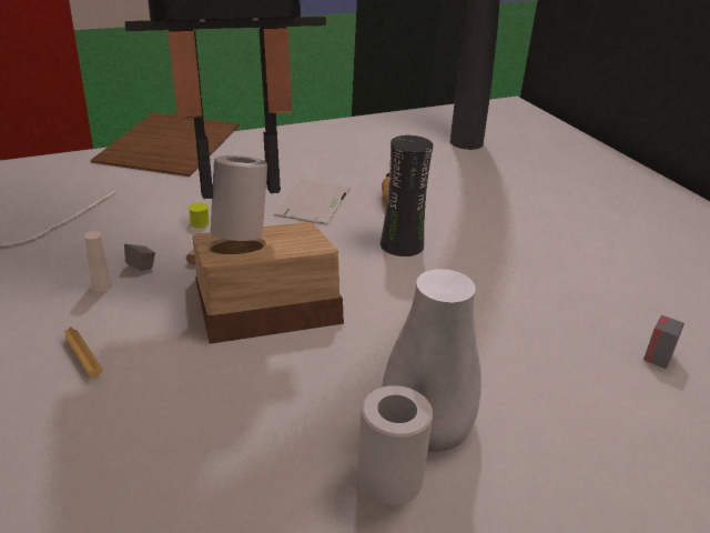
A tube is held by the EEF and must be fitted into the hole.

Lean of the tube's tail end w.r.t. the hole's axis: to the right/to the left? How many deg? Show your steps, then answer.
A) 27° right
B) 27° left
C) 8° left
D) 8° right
Leading end at (236, 233)
50 mm back along its center line: (240, 165)
If it were straight, that would be at (230, 166)
The difference has a component of 9.9 px to the right
At about 1.42 px/mm, that's 9.9 / 1.42 = 7.0 mm
Its tail end leans asin(7.0 / 50) = 8° that way, so its leading end points to the left
Final answer: D
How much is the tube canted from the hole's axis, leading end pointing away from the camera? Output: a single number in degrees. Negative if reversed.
-1
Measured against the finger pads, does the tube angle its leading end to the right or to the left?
Left
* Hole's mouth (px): (236, 245)
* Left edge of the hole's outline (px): (210, 247)
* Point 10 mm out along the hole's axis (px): (235, 232)
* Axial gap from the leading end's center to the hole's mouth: 9.6 mm
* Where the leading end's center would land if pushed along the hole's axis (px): (237, 245)
